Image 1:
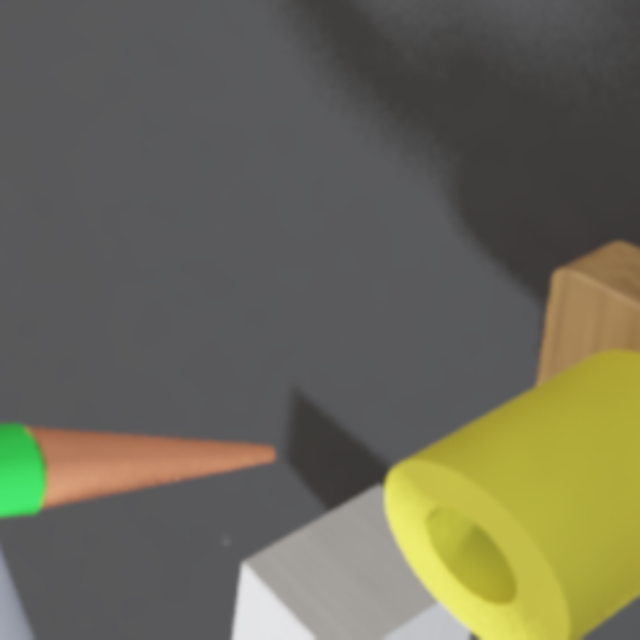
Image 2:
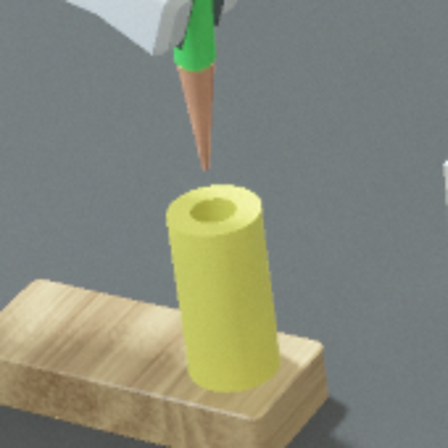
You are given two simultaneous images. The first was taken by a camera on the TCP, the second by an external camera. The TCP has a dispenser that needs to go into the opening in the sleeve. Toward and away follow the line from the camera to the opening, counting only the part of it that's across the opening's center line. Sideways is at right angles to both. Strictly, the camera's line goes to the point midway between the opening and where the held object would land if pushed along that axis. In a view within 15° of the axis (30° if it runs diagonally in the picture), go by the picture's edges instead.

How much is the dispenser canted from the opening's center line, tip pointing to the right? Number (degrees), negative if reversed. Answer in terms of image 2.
-2

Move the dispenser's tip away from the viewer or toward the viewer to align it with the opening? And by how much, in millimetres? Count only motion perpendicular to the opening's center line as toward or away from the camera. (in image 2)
away, 20.0 mm

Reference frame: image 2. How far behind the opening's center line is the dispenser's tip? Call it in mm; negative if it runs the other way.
-20.0

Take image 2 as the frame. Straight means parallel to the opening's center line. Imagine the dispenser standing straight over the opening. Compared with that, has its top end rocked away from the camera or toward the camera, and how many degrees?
Toward the camera, 16 degrees.
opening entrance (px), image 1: (469, 555)
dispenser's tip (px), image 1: (270, 453)
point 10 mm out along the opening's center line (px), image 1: (416, 588)
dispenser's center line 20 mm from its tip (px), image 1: (130, 461)
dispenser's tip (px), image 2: (205, 167)
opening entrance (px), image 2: (213, 210)
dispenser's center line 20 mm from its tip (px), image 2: (199, 103)
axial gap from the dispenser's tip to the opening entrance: 23.3 mm
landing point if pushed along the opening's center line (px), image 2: (218, 256)
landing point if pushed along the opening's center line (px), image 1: (397, 387)

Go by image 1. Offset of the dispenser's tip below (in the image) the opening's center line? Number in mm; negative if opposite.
-17.6

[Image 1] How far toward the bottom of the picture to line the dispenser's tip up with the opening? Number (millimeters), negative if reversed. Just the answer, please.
17.6
